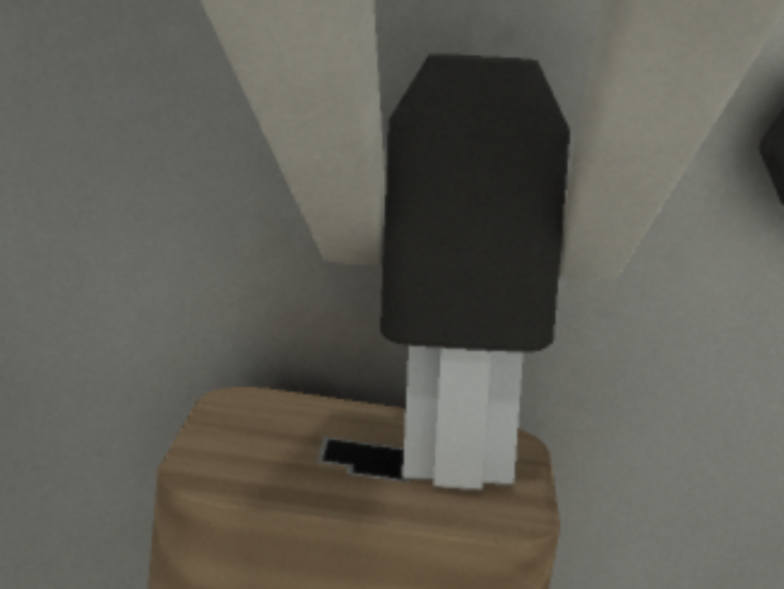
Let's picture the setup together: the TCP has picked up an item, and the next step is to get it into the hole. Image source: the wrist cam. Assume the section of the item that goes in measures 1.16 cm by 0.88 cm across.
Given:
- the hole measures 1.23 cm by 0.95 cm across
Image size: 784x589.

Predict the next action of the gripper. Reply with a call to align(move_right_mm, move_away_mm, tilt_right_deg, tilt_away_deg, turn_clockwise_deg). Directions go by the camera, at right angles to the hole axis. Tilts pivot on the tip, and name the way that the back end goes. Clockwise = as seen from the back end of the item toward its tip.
align(-8.4, 2.8, 5, -1, -1)
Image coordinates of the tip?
x=458, y=472
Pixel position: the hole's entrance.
x=381, y=458
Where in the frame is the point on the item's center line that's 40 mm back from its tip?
x=481, y=84
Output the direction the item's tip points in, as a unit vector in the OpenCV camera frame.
[-0.06, 0.94, 0.34]
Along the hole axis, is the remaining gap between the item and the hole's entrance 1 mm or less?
Yes
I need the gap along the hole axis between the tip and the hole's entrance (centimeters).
0.1 cm
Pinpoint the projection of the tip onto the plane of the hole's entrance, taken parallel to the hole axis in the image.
x=457, y=478
